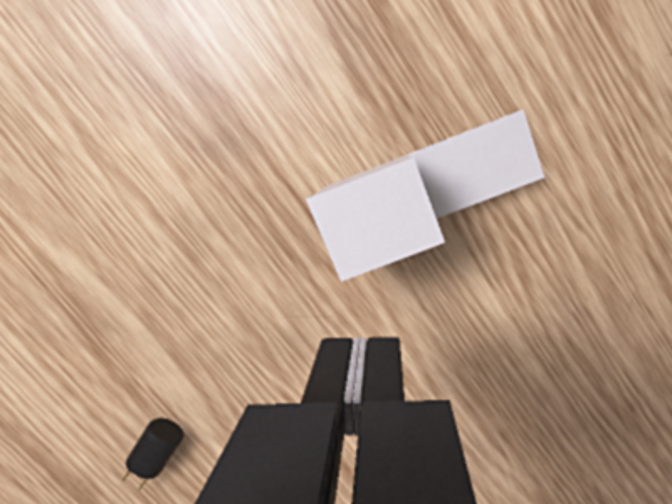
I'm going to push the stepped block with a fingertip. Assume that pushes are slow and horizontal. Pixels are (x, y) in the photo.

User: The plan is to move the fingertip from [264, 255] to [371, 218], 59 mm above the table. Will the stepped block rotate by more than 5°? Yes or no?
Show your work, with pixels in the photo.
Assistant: In the photo, it goes mostly right.
The center of mass is at [397, 201]. Projected to the push's height, it's at [398, 207].
The push's line passes through the center of mass.
Pushing right, through the center of mass, slides it with almost no turn.
Answer: No
